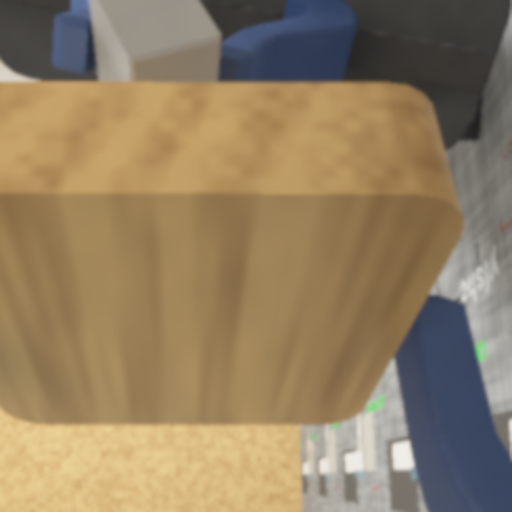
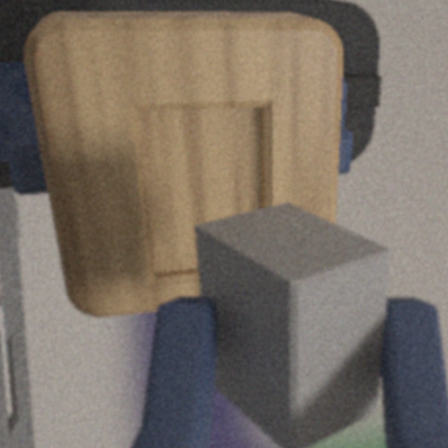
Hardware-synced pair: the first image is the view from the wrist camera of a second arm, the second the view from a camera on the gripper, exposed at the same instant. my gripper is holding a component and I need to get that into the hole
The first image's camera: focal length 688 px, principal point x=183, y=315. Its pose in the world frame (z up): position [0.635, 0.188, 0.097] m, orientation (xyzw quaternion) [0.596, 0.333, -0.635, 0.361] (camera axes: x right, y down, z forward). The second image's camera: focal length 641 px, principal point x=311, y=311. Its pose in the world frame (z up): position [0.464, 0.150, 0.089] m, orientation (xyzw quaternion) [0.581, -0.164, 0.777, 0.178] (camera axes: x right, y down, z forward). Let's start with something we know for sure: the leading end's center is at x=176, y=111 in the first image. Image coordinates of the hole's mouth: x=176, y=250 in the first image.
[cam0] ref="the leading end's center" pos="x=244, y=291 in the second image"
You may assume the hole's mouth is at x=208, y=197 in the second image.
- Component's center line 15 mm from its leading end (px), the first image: x=145, y=56
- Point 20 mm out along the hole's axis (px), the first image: x=177, y=144
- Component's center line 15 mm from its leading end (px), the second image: x=307, y=334
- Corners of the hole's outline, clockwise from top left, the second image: x=138, y=112, x=265, y=108, x=267, y=269, x=156, y=280
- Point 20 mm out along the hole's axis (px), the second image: x=228, y=237
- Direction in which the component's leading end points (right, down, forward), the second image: [-0.62, -0.39, 0.68]
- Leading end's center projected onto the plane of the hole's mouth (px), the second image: x=210, y=217
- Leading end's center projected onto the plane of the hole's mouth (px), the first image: x=175, y=267
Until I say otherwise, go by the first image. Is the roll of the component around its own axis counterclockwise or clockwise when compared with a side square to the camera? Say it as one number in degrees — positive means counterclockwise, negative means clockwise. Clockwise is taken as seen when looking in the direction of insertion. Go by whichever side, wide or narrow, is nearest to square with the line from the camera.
22
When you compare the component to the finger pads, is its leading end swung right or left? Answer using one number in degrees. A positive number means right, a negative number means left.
37
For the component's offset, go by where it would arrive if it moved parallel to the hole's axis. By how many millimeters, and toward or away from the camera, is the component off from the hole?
4 mm away from the camera.
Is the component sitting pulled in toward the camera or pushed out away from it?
Pushed out away from the camera, 4 mm.
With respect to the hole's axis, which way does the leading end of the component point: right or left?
Right
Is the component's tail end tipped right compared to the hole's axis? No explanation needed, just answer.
No
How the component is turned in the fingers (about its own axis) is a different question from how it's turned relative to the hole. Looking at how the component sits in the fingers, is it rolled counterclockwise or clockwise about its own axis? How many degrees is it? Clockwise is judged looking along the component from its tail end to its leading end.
0°
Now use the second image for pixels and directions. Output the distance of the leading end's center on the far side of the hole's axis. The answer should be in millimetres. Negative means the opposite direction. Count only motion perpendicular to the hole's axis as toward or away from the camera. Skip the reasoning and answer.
4
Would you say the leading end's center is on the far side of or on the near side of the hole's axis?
Far side
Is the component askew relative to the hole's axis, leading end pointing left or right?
Left
